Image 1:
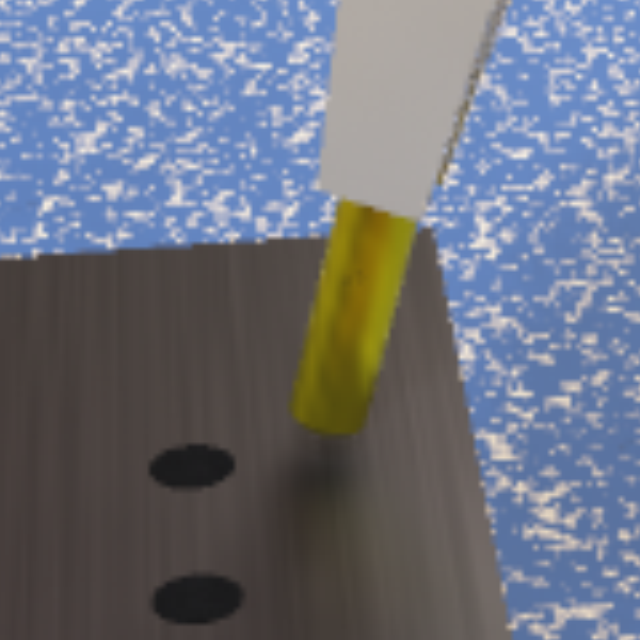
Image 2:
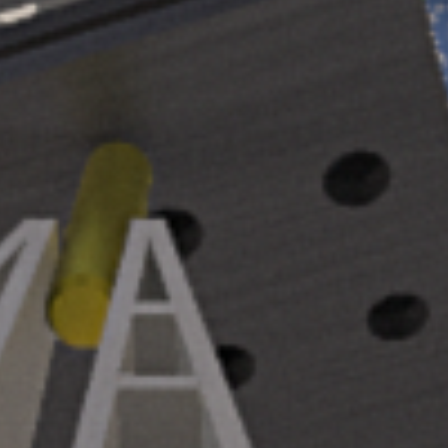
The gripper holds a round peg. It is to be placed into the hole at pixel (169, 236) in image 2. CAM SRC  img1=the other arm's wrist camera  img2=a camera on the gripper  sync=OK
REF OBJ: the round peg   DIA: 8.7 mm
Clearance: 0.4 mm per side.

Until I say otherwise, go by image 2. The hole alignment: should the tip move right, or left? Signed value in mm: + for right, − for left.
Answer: 5.6
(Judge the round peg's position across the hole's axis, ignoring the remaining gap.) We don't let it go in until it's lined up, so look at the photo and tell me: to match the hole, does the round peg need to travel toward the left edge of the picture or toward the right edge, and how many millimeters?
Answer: Toward the right edge, 5.6 mm
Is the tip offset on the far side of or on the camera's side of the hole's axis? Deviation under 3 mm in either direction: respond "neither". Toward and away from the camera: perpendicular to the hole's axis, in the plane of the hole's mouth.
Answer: Camera's side
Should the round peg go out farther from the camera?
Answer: Yes
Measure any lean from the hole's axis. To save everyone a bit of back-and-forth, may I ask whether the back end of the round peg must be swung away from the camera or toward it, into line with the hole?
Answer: Away
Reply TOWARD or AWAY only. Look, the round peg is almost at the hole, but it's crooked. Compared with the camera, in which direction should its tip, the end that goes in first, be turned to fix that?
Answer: TOWARD
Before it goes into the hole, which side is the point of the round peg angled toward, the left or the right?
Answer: It's angled toward the right.
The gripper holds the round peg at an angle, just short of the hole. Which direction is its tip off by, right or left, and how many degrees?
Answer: Right, 7 degrees
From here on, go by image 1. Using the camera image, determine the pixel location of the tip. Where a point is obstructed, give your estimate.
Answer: [325, 422]
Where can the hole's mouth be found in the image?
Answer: [192, 466]
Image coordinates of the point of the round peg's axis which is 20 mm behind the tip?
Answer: [366, 258]
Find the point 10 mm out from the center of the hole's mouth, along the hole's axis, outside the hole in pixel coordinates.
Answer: [183, 387]
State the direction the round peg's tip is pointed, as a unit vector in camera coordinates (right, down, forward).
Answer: [-0.26, 0.83, 0.50]
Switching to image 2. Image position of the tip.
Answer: [119, 171]
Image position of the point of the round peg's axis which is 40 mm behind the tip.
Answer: [85, 306]
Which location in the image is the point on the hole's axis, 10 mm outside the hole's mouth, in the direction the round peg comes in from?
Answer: [175, 282]
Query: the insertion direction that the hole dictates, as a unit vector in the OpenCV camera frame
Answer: [-0.13, -0.63, 0.76]
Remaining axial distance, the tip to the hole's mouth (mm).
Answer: 3.0 mm
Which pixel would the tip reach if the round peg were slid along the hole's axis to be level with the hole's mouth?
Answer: [118, 157]
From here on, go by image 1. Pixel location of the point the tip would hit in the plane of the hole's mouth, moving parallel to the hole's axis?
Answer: [327, 445]
